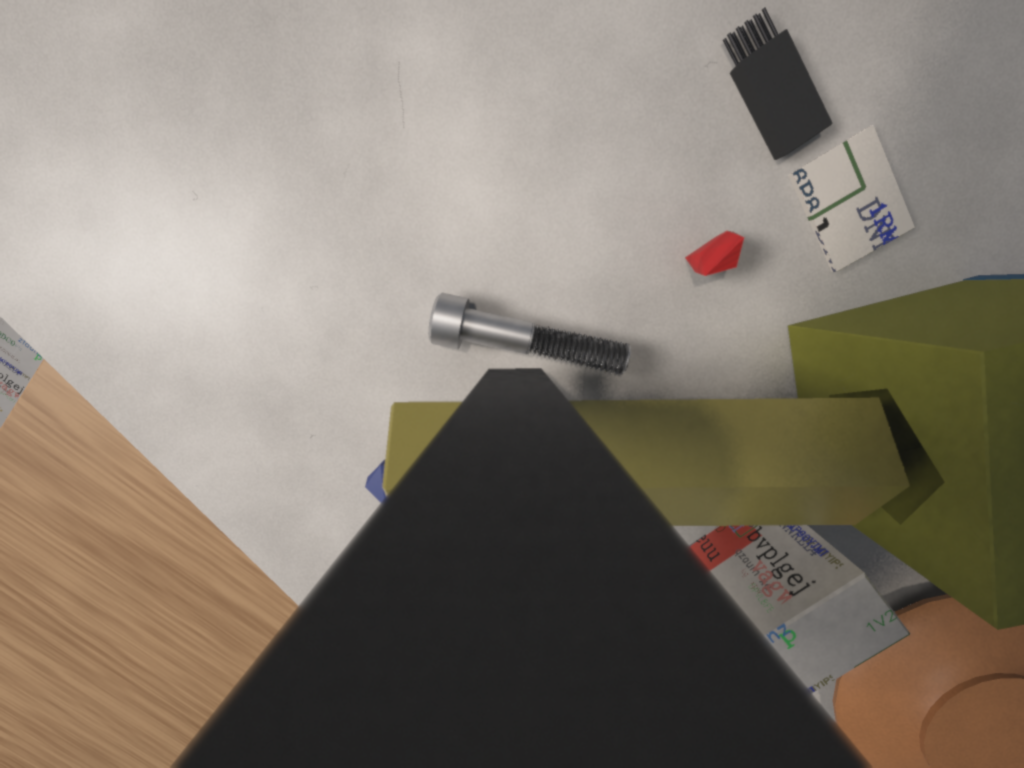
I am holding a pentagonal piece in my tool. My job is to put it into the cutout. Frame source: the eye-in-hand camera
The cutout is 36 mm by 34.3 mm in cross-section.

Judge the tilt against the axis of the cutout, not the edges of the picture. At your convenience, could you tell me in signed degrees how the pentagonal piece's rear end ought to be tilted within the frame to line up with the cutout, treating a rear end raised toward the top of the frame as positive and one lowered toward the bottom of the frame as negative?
-12°
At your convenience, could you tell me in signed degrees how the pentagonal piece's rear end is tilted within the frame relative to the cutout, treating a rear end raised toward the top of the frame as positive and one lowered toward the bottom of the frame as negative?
+12°
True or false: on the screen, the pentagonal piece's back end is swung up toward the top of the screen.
True
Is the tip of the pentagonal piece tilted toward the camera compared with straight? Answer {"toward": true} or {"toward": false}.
{"toward": false}
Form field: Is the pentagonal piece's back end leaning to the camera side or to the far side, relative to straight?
The back end leans 8° to the camera side.
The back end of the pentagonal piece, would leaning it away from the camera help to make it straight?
Yes
